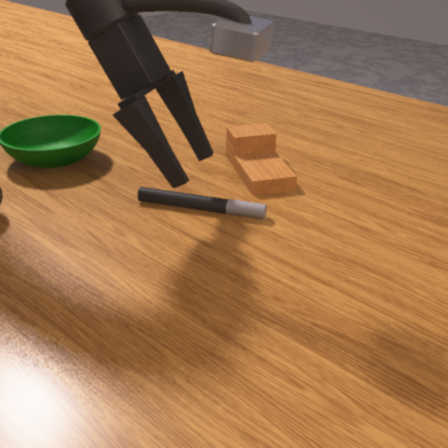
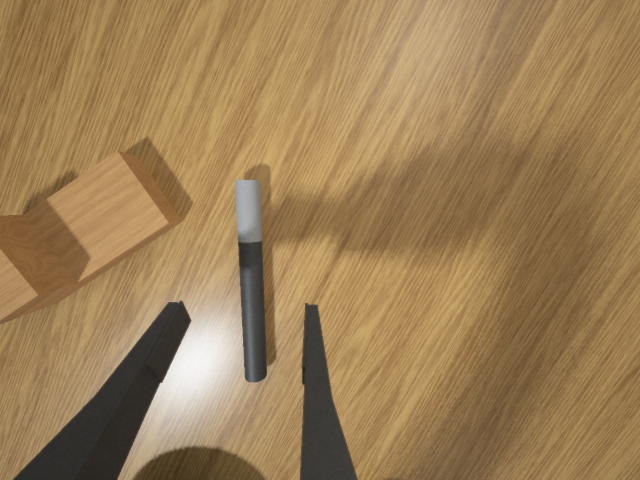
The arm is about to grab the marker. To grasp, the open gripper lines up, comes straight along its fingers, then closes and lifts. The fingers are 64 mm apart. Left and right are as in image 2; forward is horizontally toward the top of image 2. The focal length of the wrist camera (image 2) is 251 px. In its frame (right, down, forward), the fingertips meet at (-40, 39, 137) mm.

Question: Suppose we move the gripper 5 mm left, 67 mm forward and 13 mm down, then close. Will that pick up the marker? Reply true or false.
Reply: false

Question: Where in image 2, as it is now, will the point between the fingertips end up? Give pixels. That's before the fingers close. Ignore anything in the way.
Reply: (239, 187)
